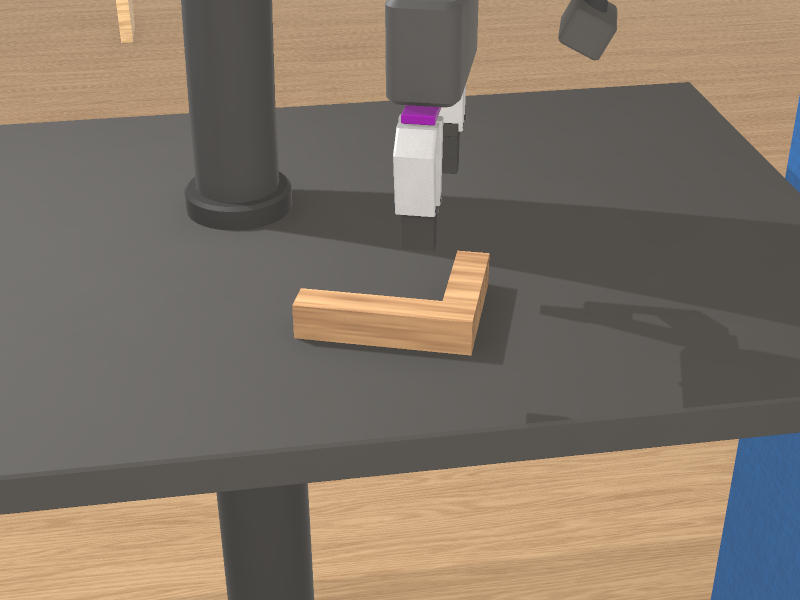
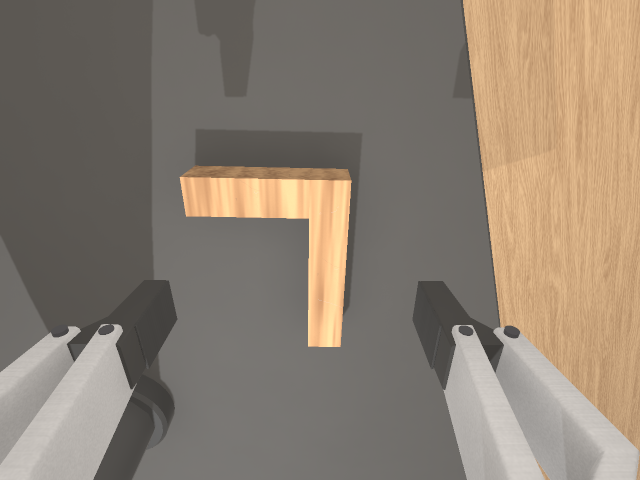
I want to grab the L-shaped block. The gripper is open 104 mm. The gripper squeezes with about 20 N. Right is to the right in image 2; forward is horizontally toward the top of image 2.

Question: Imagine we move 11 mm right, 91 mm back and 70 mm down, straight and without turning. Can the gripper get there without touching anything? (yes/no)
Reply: yes

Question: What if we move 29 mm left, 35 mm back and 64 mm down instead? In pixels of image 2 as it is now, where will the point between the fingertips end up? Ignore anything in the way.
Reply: [257, 285]

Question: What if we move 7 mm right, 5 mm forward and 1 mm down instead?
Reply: [309, 289]

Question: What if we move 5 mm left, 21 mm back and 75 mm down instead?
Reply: [294, 258]
